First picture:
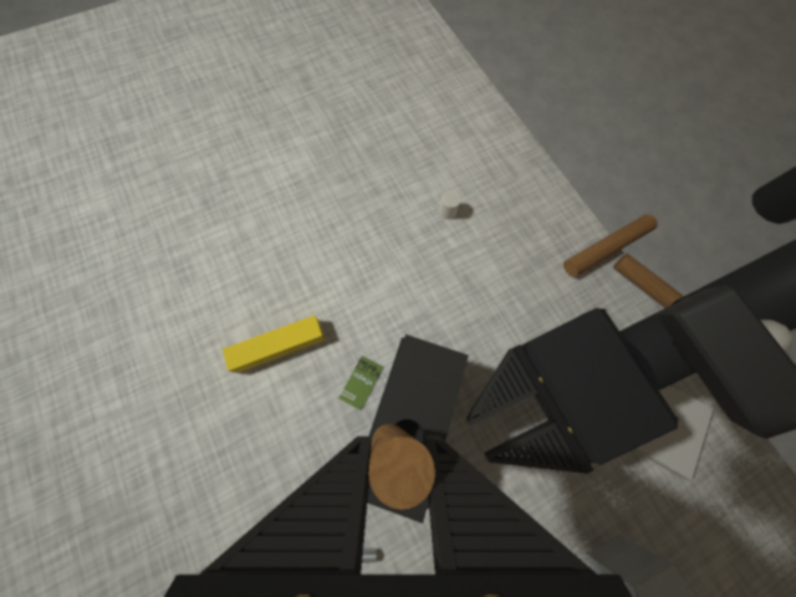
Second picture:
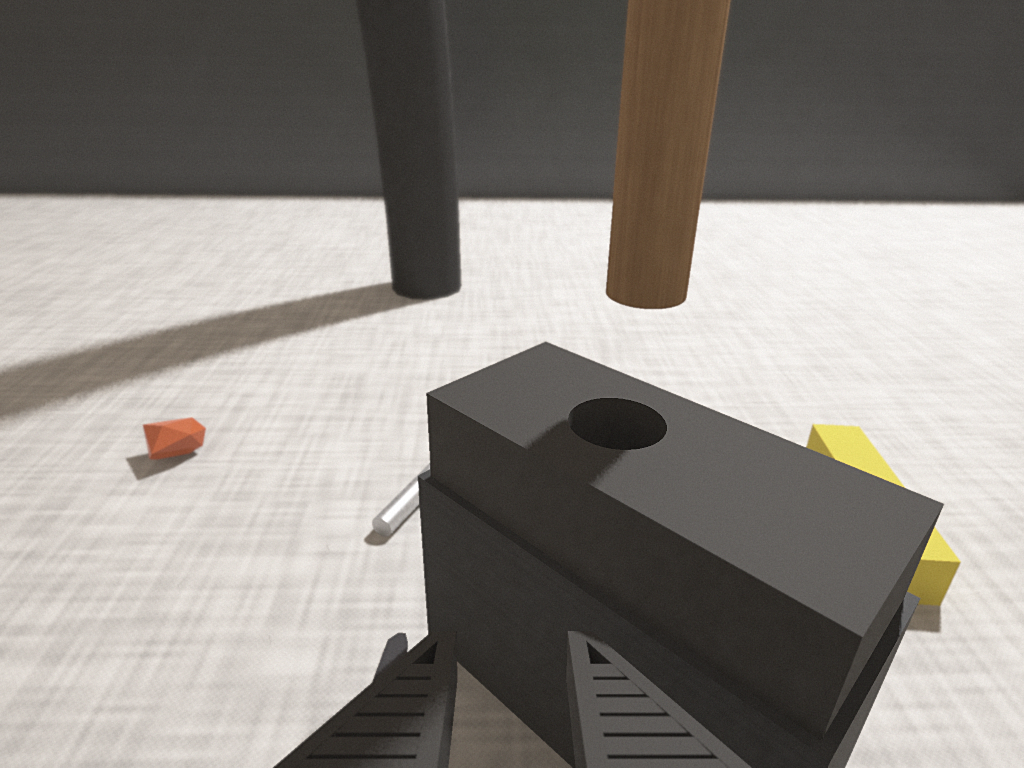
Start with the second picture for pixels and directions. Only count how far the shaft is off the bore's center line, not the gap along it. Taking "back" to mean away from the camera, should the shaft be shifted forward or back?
forward

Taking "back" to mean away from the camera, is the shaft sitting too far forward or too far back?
too far back

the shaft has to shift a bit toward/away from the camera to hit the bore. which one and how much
toward, 11 mm

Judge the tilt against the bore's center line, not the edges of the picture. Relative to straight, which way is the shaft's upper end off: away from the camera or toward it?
Its upper end is off toward the camera.

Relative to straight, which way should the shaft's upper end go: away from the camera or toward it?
Its upper end should go away from the camera.

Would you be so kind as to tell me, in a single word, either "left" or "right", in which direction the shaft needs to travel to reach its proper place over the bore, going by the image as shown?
left

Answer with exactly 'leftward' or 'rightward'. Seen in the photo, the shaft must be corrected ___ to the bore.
leftward

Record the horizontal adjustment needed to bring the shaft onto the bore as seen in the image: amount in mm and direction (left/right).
3 mm left
